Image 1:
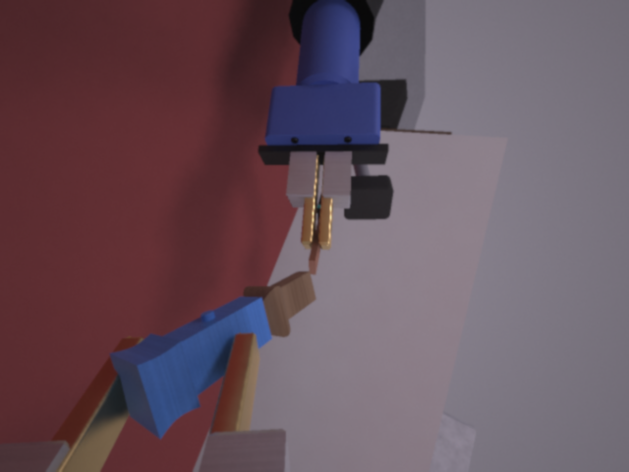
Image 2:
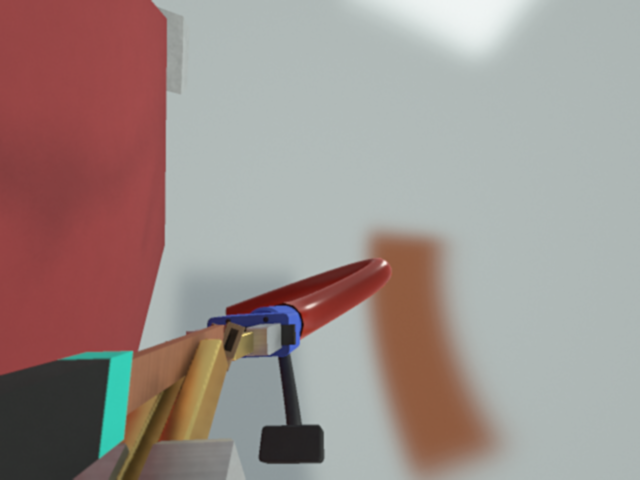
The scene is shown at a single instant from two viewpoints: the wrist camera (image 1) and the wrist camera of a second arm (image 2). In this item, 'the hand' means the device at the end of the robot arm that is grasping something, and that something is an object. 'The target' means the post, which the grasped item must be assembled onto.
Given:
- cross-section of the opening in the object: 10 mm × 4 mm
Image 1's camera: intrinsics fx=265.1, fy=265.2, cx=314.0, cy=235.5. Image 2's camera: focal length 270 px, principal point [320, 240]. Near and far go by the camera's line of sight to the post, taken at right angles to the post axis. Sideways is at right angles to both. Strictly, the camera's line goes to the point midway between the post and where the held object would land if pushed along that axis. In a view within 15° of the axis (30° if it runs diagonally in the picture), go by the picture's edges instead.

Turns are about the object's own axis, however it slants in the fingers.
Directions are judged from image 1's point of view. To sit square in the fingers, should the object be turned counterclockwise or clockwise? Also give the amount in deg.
15° clockwise
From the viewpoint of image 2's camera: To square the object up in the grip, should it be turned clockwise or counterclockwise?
counterclockwise
